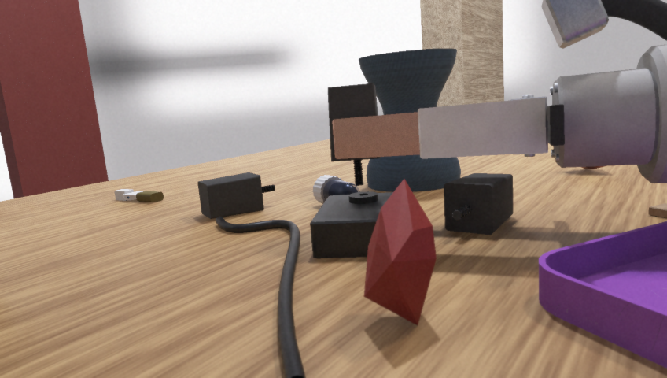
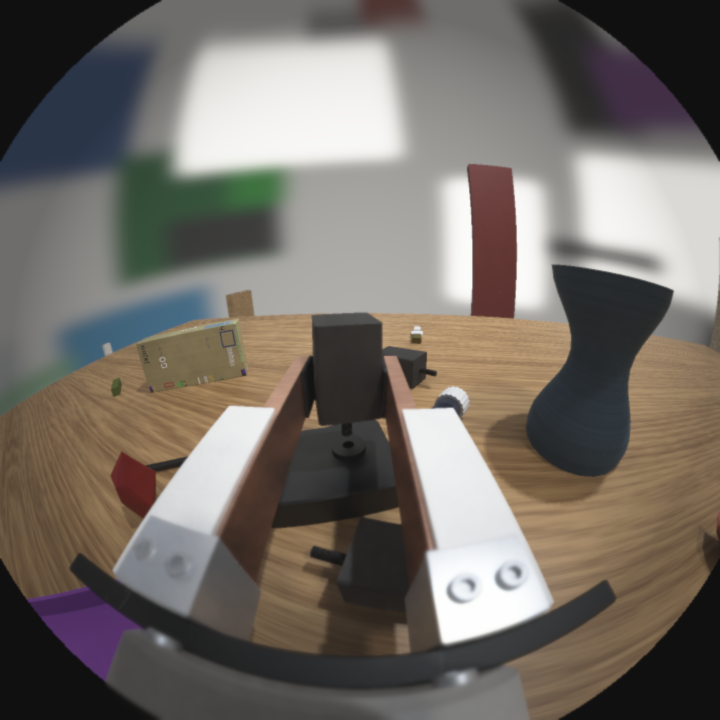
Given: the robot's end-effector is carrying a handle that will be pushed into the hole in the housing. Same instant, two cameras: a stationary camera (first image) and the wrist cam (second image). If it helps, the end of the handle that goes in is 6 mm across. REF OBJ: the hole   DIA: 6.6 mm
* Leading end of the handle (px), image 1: (359, 185)
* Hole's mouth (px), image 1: (363, 194)
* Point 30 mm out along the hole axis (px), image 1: (359, 148)
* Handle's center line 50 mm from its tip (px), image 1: (353, 107)
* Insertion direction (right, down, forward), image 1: [0.08, 0.98, 0.18]
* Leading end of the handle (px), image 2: (346, 433)
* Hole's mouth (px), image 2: (348, 444)
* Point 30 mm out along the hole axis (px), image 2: (343, 398)
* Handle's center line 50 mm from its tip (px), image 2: (344, 346)
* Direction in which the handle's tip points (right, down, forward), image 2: [0.00, 0.94, 0.35]
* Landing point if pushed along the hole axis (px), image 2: (347, 442)
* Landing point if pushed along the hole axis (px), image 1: (359, 194)
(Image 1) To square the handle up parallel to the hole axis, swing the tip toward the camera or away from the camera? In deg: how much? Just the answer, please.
Away, 3°
